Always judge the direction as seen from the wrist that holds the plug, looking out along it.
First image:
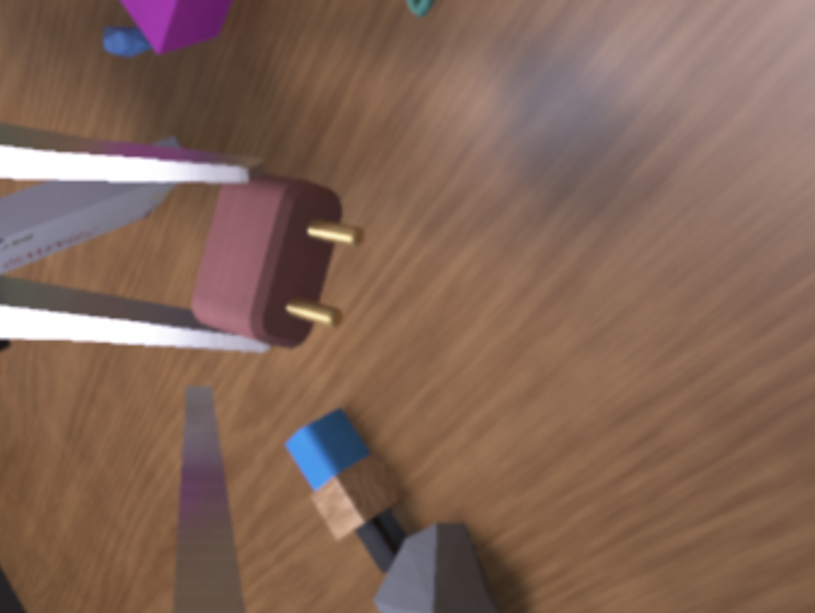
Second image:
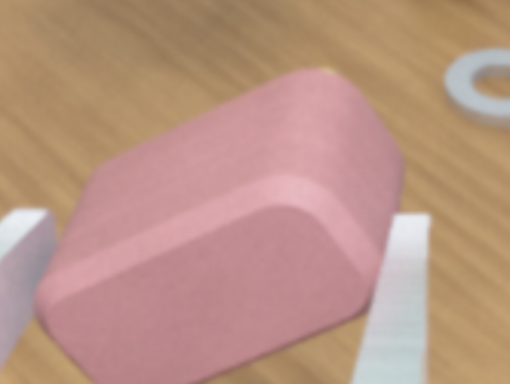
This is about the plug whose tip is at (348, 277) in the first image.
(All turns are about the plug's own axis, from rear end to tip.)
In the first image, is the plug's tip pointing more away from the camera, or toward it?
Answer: Toward
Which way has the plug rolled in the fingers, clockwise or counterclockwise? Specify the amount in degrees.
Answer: 29° counterclockwise
